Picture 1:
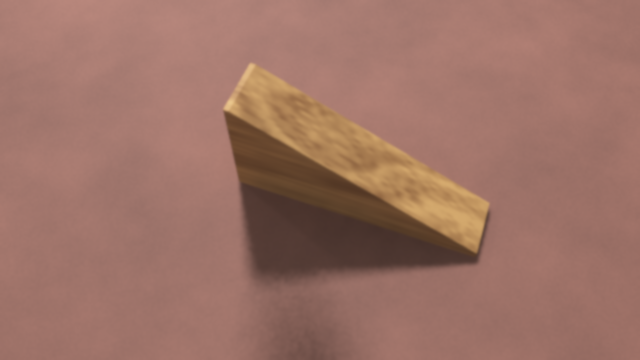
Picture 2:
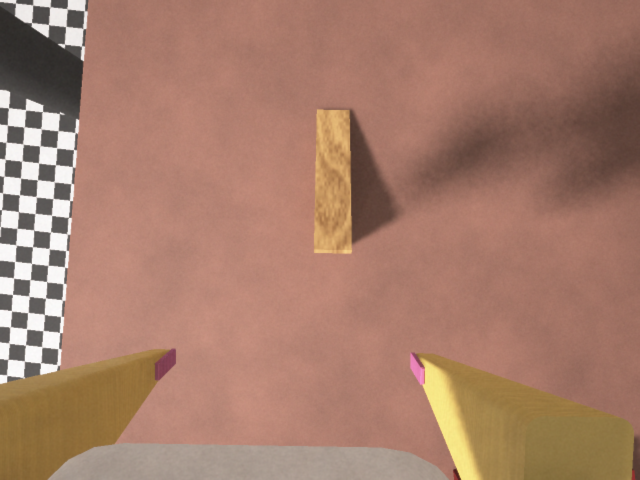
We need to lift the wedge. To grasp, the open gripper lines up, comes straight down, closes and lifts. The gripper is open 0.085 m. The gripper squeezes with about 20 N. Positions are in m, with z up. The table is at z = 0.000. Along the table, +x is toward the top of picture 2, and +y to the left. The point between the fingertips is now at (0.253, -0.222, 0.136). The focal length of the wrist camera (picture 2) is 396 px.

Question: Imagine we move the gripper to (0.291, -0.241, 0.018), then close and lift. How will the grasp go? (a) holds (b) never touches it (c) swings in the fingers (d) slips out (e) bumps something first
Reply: a
